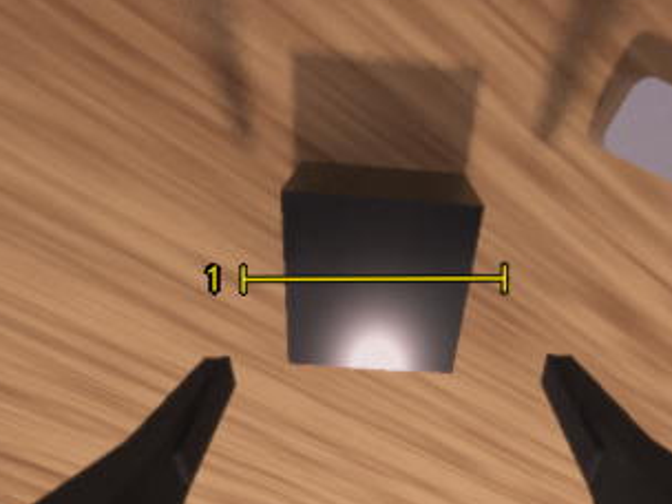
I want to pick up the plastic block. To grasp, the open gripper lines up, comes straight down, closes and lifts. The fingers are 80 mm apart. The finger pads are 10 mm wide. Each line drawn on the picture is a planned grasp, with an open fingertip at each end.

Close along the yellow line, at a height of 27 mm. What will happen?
It's held firmly, and lifts cleanly.
